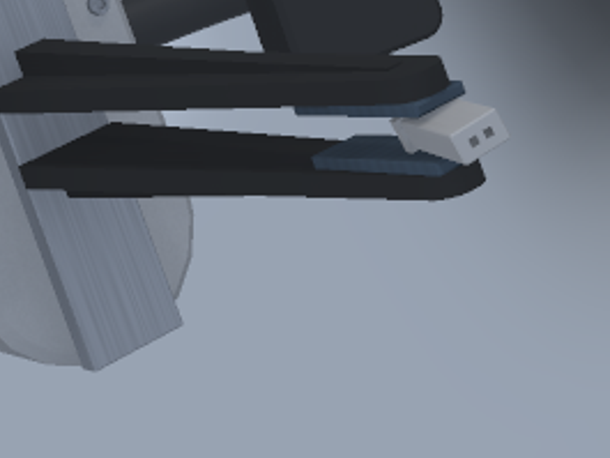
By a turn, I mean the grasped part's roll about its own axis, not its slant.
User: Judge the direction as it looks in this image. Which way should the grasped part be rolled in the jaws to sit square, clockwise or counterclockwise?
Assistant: Clockwise
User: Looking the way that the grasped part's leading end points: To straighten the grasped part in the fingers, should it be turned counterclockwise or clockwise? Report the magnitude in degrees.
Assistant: Counterclockwise, 9 degrees
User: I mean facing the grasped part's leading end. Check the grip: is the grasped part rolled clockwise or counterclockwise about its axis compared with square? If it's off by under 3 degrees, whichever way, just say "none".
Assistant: Counterclockwise
